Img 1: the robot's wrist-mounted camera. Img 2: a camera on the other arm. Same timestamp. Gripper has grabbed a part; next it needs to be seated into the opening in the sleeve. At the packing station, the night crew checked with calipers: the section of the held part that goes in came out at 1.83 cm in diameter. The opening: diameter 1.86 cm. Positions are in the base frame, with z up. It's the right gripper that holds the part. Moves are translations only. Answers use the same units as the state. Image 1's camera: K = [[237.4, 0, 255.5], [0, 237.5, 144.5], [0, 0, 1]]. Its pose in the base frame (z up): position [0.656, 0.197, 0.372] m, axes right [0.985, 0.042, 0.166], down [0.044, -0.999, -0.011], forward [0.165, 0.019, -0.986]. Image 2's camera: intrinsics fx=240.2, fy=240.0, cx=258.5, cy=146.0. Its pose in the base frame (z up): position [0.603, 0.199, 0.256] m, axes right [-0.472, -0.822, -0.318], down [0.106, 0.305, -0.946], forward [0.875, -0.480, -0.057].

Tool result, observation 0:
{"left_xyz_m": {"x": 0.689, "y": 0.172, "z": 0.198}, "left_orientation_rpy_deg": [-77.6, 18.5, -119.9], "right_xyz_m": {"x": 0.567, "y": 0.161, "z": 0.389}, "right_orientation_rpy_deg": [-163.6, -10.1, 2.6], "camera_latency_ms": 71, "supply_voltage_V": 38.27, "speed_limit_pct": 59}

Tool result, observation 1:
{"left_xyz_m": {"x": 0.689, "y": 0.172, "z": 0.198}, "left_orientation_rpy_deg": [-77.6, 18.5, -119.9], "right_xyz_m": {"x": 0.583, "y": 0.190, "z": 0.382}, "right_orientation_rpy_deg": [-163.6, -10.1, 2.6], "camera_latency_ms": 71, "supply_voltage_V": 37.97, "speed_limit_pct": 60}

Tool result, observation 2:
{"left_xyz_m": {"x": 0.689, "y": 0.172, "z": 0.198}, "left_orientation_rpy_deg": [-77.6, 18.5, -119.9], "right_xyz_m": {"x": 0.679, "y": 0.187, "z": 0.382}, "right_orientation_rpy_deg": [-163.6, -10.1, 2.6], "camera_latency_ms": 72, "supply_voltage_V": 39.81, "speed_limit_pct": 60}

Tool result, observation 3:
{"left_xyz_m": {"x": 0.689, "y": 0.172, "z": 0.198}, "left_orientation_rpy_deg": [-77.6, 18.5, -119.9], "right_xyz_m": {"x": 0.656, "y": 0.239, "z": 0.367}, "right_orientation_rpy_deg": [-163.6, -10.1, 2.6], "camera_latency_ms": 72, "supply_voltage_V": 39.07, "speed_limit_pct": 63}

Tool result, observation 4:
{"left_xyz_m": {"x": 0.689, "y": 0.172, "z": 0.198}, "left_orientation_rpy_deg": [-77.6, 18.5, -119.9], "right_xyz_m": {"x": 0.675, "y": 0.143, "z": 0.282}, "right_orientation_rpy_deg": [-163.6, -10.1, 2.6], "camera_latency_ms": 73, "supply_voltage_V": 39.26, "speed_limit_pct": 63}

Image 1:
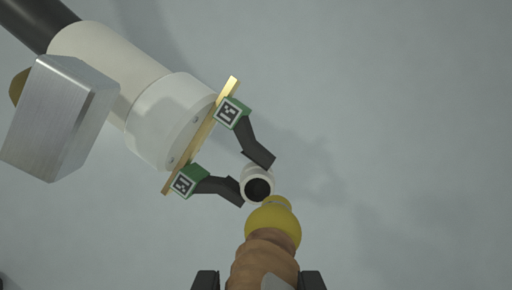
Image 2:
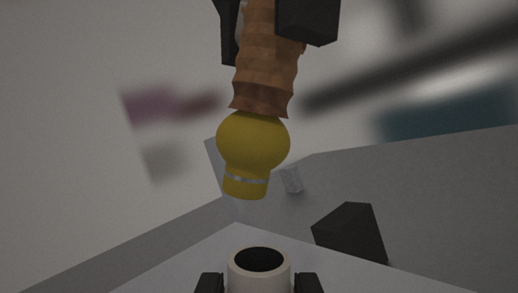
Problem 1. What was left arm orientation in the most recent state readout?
[-77.6, 18.5, -119.9]
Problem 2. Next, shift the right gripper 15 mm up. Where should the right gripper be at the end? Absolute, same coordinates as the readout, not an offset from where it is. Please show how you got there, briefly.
Now at {"x": 0.675, "y": 0.143, "z": 0.282}
Move by {"x": 0.000, "y": 0.000, "z": 0.015}
x: 0.675 + 0.000 = 0.675
y: 0.143 + 0.000 = 0.143
z: 0.282 + 0.015 = 0.297
Final answer: {"x": 0.675, "y": 0.143, "z": 0.297}
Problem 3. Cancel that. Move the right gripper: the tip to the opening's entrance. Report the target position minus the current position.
{"x": -0.008, "y": 0.006, "z": -0.023}
